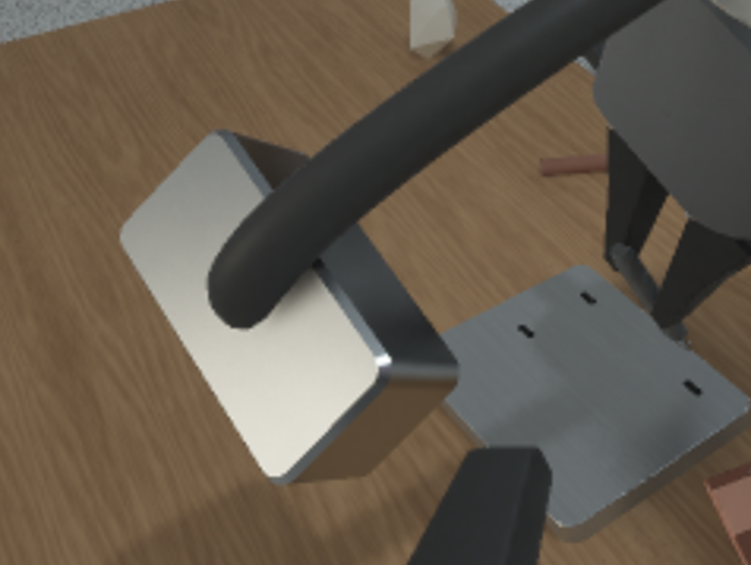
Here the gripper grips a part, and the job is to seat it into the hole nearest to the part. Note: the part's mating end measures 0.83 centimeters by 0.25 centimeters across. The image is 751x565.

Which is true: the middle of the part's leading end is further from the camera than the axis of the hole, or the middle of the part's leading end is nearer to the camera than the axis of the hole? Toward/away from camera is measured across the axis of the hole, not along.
further
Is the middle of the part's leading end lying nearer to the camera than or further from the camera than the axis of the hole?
further
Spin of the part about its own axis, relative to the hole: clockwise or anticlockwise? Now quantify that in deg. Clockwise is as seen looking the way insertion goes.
Can't tell exactly from this view: probably between 31 degrees clockwise and 10 degrees anticlockwise. I'd look again from closer, or from another side.
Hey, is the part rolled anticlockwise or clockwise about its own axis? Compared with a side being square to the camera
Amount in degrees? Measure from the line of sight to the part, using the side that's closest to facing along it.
Hard to tell from this view: probably between 18 degrees clockwise and 23 degrees anticlockwise. I'd look again from closer, or from another side.
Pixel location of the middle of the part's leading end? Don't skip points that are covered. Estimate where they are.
x=685, y=346
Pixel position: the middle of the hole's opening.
x=692, y=388
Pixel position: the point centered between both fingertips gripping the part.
x=641, y=290
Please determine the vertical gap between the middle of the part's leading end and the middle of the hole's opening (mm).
13.5
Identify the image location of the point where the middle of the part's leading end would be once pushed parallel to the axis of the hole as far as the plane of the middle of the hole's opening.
x=688, y=375
